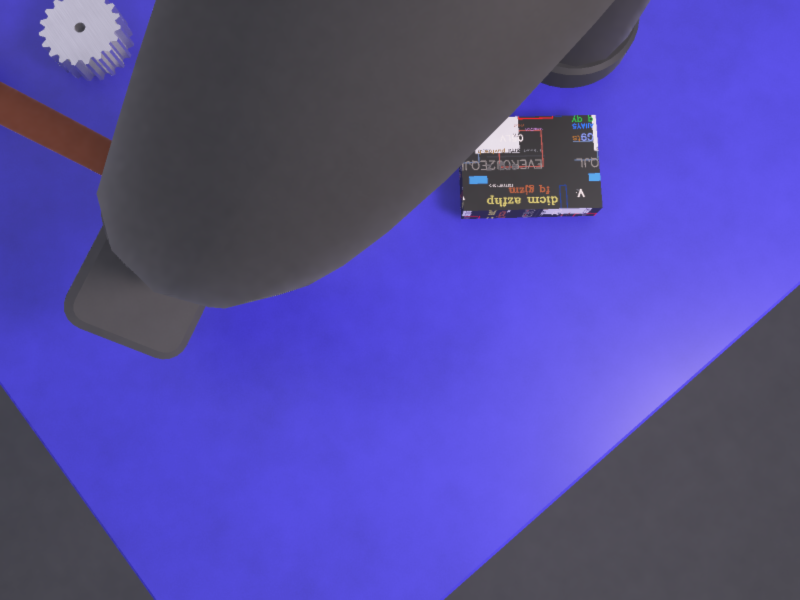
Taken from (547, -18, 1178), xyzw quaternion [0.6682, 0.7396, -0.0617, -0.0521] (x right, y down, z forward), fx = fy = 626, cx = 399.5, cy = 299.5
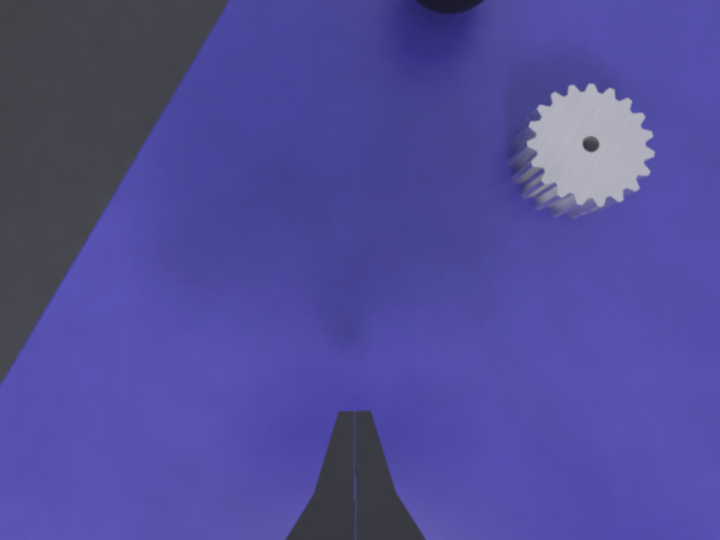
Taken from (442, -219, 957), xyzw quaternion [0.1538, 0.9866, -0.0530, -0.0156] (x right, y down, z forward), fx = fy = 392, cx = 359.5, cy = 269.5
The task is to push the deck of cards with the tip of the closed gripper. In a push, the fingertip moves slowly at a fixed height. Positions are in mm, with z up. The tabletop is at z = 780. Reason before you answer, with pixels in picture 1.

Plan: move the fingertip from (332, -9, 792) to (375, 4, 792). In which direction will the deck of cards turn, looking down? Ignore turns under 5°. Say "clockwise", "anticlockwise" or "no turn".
Center of mass: (527, 167)
Path: (450, 76) to (464, 140)
Looking along the push, its line passes 37 mm right of the center of mass.
Pushing on the right turns it counterclockwise.
Answer: anticlockwise
